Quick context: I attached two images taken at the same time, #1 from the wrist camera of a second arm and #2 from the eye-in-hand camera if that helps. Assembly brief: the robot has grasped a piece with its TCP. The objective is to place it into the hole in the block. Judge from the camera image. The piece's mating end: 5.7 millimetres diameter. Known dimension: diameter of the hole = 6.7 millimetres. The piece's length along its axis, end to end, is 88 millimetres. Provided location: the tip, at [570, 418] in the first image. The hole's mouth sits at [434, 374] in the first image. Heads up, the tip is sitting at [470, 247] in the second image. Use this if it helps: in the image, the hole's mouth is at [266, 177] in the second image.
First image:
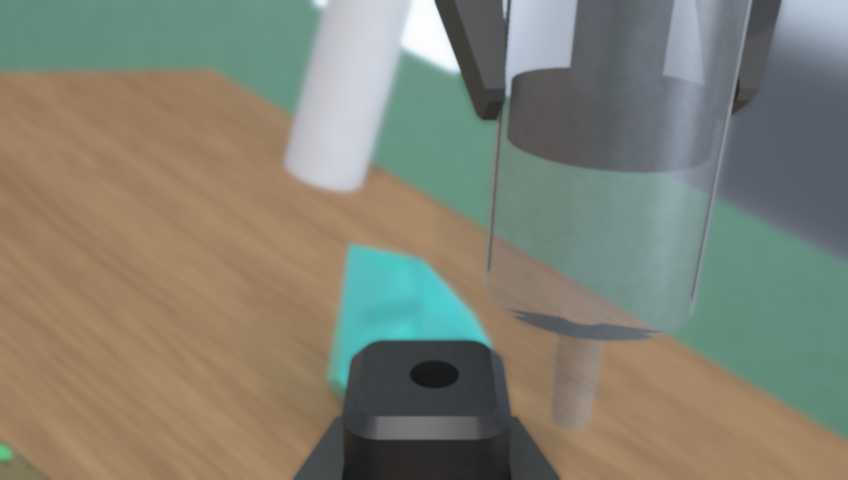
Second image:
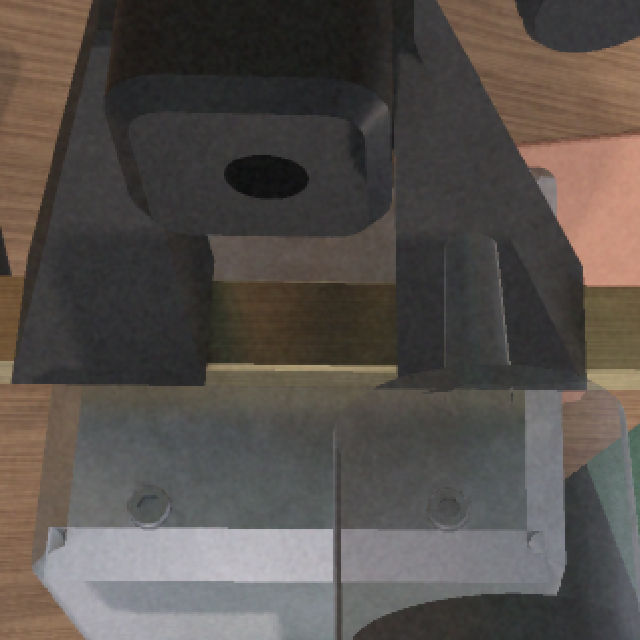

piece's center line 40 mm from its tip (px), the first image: [612, 99]
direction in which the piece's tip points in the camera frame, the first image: [-0.04, 0.92, 0.38]
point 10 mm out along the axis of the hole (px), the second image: [259, 287]
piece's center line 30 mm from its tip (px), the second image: [488, 576]
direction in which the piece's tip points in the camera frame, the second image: [-0.06, -0.87, 0.49]
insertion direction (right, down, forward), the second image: [-0.02, -0.89, 0.46]
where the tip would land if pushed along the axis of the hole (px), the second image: [470, 244]
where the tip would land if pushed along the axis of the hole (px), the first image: [569, 420]
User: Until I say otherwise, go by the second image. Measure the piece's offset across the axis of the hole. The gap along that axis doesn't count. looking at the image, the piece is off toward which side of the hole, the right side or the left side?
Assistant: the right side
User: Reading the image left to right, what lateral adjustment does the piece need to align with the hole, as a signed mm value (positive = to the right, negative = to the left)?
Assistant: -17.1 mm
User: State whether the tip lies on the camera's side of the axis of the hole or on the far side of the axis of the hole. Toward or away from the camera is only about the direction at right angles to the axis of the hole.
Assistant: far side
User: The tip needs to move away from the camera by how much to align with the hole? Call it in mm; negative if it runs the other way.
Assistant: -9.5
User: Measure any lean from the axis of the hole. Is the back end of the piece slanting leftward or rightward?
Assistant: It slants rightward.
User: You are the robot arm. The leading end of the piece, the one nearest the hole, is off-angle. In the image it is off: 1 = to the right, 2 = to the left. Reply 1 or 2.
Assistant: 2
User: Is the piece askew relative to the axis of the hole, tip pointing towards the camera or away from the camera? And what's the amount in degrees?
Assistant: away, 2.4 deg
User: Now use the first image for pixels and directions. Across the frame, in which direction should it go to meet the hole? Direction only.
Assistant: left
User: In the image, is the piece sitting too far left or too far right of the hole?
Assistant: Right
